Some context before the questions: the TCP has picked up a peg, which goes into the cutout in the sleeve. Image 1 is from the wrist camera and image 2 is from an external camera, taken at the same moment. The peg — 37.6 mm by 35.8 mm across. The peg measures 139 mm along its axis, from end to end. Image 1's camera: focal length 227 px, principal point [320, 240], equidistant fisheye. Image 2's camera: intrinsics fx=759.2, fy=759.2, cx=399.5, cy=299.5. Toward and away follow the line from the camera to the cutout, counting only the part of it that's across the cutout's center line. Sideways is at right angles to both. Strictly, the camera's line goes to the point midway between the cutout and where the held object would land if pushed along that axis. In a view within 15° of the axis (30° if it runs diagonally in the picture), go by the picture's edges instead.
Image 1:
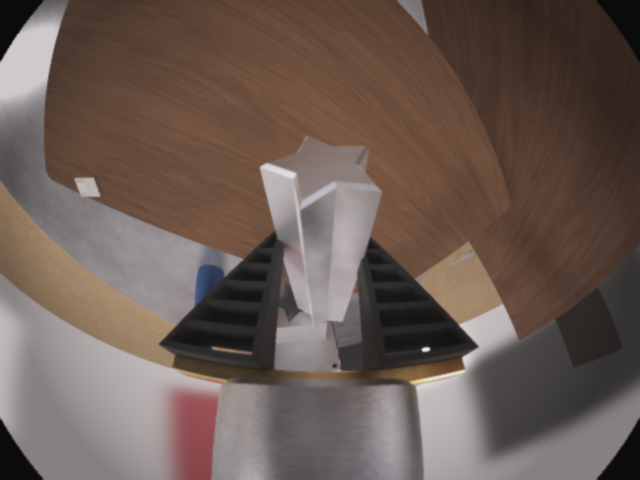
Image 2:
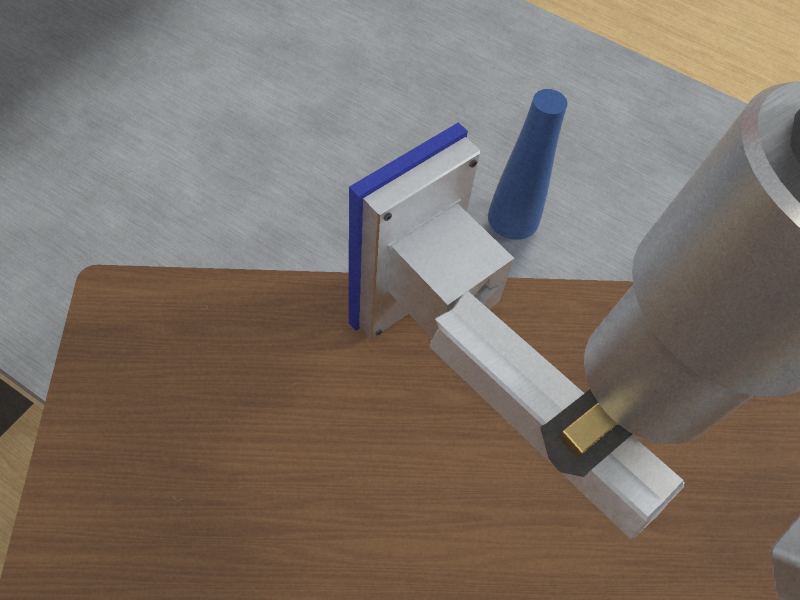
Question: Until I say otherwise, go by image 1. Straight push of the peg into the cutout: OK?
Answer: No. Swing the peg's tail end 6 deg away from the viewer, pivoting on its tip. Twist it 8 deg anticlockwise, as seen from its tail end. Shift the peg 22.3 mm to the left and 11.1 mm away from the viewer. Then push it straight in.
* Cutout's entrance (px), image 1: [294, 300]
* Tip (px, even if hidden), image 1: [322, 308]
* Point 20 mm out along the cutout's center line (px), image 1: [292, 289]
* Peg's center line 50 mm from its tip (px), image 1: [322, 284]
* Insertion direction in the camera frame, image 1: [0.00, 0.66, 0.75]
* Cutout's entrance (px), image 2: [475, 303]
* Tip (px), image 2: [452, 317]
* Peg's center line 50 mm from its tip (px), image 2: [520, 379]
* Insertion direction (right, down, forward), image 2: [-0.63, -0.68, 0.36]
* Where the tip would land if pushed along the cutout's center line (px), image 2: [448, 313]
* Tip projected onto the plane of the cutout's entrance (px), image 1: [322, 310]
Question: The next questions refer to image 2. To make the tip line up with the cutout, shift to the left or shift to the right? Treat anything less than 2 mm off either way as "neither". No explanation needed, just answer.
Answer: Right
